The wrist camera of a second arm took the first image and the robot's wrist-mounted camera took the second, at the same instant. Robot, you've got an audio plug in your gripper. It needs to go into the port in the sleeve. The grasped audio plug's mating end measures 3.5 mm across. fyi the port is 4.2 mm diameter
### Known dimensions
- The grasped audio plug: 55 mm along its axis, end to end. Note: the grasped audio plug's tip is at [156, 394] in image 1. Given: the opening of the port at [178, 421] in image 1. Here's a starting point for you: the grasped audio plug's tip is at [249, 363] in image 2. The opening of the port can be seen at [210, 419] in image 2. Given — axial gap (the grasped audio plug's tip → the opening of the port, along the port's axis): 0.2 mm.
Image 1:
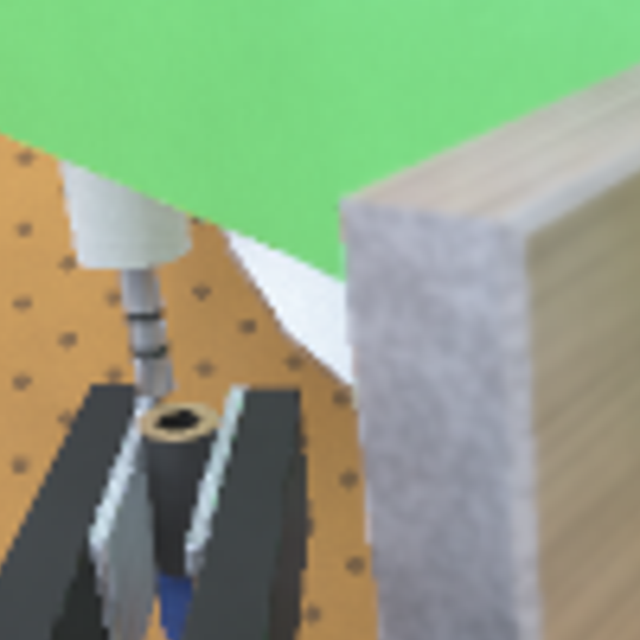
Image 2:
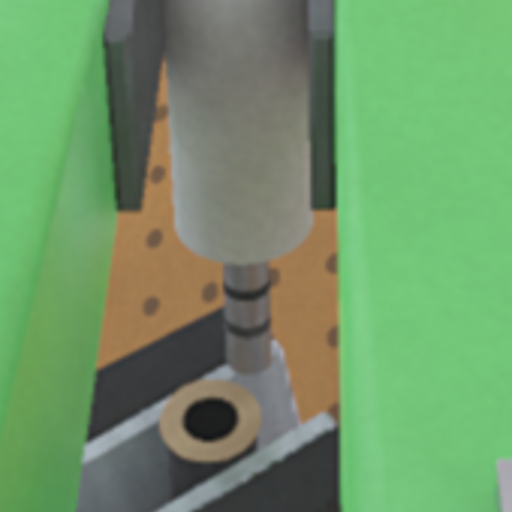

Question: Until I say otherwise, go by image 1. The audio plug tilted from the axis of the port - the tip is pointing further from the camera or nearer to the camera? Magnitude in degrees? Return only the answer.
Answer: 3 degrees nearer
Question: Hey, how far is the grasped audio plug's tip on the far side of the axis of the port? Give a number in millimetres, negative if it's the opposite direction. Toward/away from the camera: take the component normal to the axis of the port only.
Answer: 5.4
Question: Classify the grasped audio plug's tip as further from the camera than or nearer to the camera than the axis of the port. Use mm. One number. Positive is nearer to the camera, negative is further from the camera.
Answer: -5.4
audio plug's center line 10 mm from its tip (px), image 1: [141, 293]
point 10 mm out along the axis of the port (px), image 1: [169, 320]
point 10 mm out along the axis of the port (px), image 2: [204, 323]
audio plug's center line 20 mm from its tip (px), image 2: [241, 150]
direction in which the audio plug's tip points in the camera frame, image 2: [0.00, 0.89, 0.45]
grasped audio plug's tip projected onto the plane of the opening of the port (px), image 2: [249, 366]
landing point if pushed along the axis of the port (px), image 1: [157, 396]
